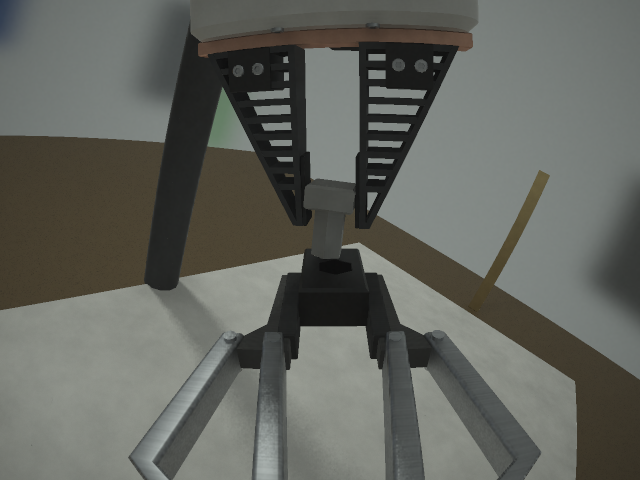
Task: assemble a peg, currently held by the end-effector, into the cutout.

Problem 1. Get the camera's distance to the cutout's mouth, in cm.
14.7 cm
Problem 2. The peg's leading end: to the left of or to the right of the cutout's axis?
left
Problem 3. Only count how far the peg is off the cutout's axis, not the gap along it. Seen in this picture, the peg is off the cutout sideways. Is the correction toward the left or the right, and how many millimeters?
Toward the right, 4.0 mm
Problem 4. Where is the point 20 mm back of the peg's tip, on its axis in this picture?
[330, 209]
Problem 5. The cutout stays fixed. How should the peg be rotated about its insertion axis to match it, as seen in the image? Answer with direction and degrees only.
counterclockwise 10 degrees
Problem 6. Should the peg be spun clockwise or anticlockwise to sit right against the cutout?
anticlockwise
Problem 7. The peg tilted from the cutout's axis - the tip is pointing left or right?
left
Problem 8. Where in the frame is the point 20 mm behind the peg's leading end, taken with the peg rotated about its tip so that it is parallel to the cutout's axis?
[326, 209]
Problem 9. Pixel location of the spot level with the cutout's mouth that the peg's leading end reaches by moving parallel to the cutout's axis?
[326, 258]
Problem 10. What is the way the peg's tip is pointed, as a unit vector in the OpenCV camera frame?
[-0.10, 0.95, 0.31]
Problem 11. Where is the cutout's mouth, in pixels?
[335, 266]
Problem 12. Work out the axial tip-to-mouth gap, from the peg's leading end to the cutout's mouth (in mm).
2.0
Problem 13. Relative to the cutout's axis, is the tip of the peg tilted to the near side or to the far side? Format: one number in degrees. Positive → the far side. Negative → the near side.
-1
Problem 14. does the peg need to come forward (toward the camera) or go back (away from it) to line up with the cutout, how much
forward, 9.0 mm
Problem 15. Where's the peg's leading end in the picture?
[326, 254]
